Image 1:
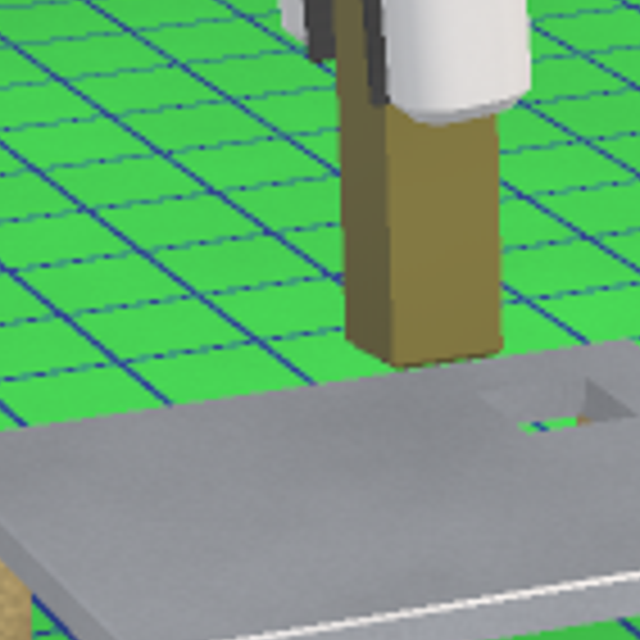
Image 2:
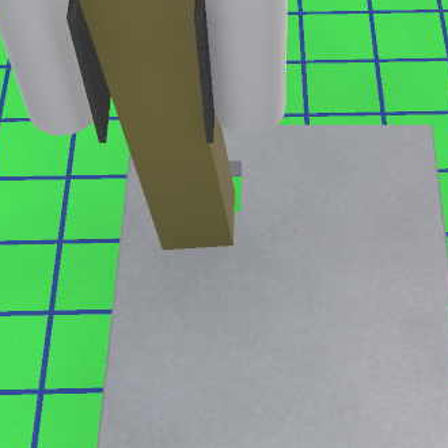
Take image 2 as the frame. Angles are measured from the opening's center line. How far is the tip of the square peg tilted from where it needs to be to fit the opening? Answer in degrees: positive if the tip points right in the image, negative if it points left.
+6°
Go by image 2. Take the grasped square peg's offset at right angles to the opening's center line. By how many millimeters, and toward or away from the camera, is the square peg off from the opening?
13 mm toward the camera.
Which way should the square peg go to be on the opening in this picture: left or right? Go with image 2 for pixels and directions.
right
